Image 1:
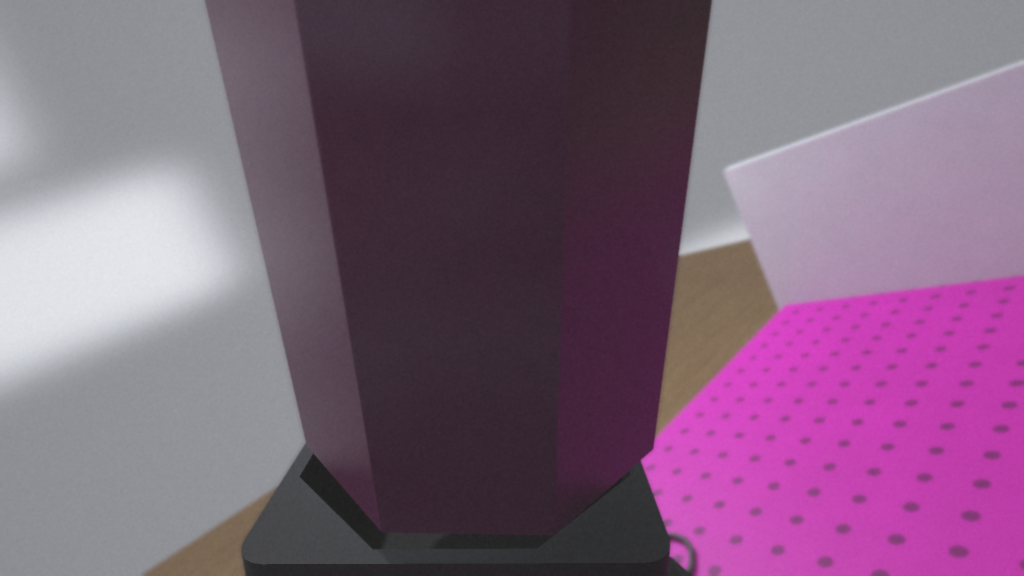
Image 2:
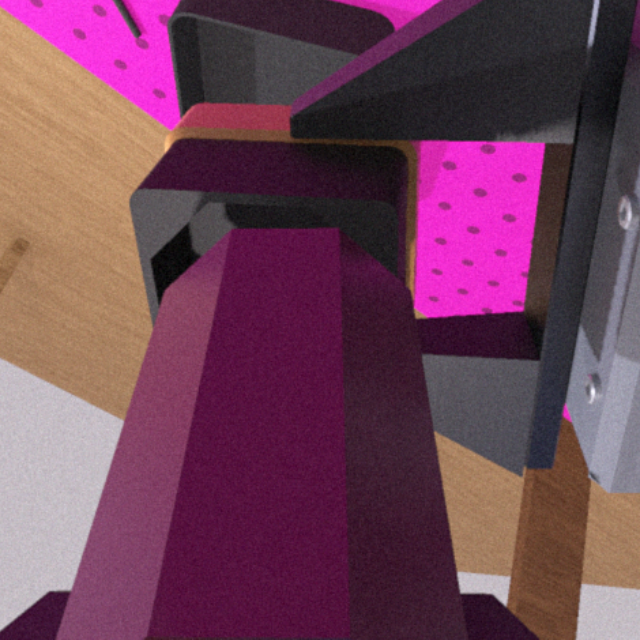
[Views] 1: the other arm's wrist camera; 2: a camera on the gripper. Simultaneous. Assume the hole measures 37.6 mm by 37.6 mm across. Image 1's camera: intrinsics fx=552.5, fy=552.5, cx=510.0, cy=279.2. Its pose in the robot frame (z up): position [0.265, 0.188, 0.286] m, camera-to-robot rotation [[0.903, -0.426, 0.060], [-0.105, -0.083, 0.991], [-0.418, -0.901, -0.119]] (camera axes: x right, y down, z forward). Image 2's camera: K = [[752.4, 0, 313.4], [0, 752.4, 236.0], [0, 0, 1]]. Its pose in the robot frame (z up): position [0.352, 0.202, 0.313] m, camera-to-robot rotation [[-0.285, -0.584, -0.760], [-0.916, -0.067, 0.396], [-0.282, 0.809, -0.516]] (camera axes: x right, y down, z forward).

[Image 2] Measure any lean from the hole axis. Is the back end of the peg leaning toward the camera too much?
Yes

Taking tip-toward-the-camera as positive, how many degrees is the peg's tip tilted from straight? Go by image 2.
-3 degrees

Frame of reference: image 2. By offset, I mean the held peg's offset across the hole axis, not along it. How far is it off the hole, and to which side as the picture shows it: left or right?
4 mm to the right

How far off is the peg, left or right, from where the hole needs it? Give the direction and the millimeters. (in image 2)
4 mm right

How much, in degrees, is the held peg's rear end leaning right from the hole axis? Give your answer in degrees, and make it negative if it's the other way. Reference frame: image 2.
9

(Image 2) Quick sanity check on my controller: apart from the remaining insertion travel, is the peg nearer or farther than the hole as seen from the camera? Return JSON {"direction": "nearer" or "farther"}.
{"direction": "nearer"}

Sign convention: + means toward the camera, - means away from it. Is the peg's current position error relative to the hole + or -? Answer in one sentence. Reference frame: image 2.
The error is +.
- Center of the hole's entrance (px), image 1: (469, 437)
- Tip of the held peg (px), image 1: (483, 401)
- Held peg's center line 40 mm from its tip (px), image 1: (466, 8)
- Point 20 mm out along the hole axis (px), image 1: (464, 286)
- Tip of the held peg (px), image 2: (289, 330)
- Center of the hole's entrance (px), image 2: (268, 307)
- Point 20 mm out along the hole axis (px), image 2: (235, 394)
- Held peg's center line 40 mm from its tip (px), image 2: (272, 574)
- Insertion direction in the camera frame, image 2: [0.18, -0.52, 0.84]
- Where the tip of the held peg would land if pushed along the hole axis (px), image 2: (299, 298)
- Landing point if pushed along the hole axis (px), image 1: (485, 462)

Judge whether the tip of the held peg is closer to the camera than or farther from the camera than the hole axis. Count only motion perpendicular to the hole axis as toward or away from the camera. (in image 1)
Closer

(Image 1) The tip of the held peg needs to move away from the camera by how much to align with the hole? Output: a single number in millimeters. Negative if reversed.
5
